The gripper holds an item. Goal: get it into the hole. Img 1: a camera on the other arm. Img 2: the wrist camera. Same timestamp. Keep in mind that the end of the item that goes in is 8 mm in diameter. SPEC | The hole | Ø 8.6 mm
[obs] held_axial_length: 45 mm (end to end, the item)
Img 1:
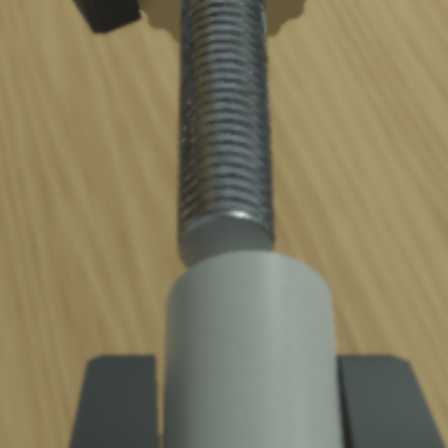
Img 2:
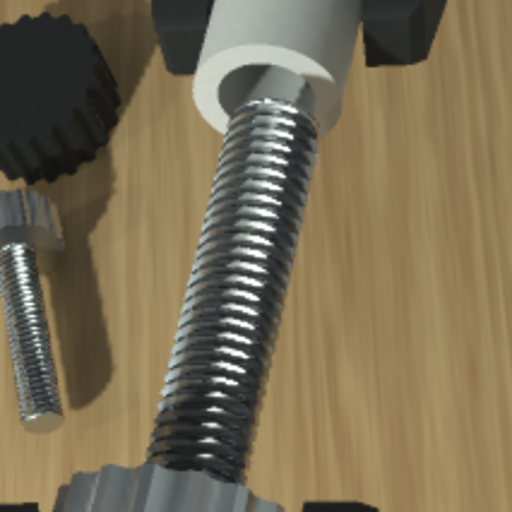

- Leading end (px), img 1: [225, 251]

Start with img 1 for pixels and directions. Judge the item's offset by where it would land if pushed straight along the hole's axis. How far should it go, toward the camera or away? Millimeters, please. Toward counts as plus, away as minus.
-2 mm

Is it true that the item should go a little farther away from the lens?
Yes
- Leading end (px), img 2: [275, 128]

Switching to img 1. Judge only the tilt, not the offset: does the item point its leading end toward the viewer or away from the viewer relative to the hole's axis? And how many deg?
0°
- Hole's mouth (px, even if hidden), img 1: [248, 309]
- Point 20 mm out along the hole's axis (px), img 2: [220, 295]
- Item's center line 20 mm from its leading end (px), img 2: [227, 332]
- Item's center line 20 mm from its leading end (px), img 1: [223, 84]
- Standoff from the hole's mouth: 4 mm
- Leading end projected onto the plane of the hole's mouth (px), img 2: [285, 85]
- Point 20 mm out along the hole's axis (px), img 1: [243, 133]
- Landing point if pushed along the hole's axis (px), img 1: [226, 293]
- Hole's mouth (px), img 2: [266, 99]

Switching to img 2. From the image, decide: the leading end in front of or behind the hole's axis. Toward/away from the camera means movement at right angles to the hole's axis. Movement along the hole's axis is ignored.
In front

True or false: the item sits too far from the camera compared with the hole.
False
